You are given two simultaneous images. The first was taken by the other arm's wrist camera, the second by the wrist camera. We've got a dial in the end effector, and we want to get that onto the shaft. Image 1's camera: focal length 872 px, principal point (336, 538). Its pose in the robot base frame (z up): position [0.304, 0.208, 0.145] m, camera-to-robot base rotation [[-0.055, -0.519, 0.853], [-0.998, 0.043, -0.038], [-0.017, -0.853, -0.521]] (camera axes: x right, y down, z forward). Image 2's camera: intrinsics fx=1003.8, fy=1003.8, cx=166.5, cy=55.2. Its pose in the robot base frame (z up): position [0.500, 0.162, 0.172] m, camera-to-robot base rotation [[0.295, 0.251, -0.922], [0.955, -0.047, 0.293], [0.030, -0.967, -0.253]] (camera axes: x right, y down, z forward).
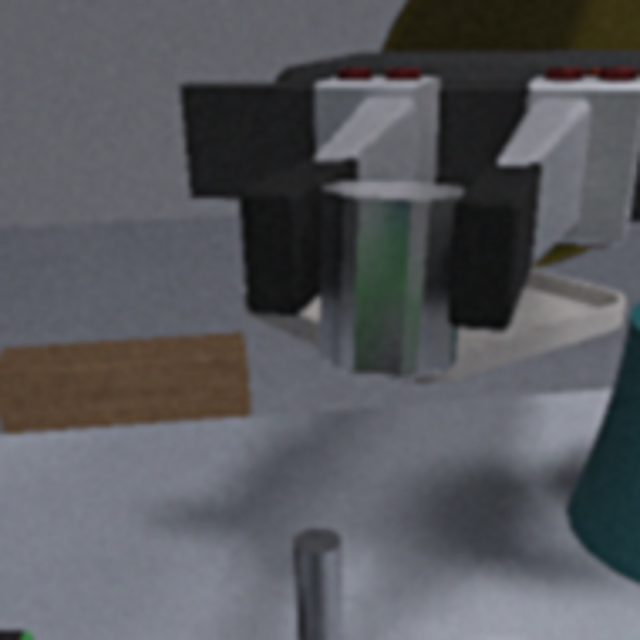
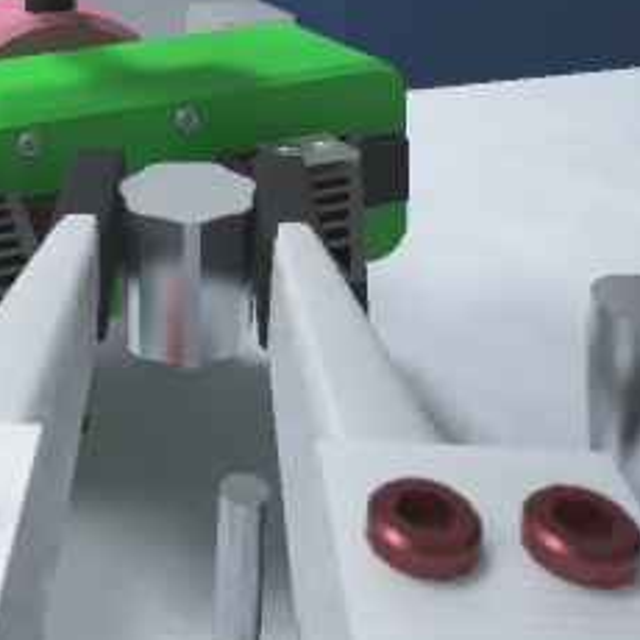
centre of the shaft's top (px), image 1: (316, 541)
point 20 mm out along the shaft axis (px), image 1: (312, 394)
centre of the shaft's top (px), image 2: (244, 489)
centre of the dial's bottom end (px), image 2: (186, 329)

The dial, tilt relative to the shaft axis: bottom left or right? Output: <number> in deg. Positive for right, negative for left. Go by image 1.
-3

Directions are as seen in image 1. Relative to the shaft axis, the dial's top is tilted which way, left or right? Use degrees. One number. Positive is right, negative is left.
3

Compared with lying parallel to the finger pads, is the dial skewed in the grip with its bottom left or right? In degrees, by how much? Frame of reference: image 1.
2° left
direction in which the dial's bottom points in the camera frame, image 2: [0.00, 0.95, 0.31]
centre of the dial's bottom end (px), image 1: (387, 357)
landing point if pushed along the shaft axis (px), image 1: (384, 536)
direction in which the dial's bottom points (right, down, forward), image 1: [-0.03, 0.88, 0.48]

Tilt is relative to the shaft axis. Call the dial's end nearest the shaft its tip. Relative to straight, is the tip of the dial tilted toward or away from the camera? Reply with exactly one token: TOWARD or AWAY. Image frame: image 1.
TOWARD

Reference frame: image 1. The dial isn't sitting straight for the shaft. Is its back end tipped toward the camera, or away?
Away
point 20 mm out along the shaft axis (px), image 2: (252, 348)

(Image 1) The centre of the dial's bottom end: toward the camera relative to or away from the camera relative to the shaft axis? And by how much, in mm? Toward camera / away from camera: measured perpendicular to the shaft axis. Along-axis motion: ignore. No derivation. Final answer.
1 mm away
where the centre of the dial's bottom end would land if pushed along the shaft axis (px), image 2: (179, 504)
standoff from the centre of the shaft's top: 24 mm
